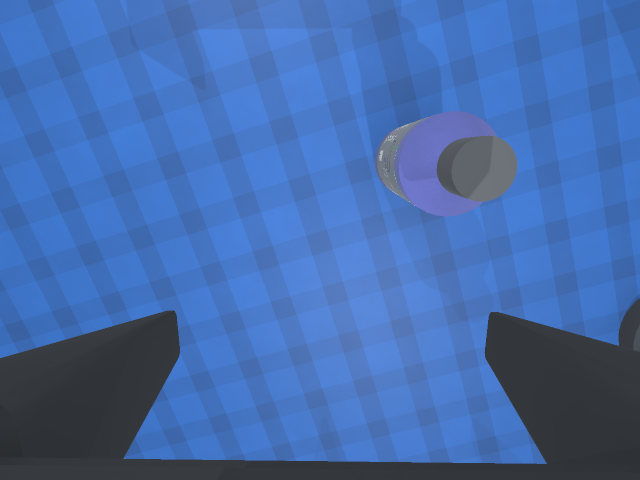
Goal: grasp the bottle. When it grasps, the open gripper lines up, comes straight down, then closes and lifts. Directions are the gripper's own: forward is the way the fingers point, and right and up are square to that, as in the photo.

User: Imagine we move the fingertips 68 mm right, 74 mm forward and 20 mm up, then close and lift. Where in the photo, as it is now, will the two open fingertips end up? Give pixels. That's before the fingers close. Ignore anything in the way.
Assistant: (362, 230) and (564, 230)

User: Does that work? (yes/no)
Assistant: no
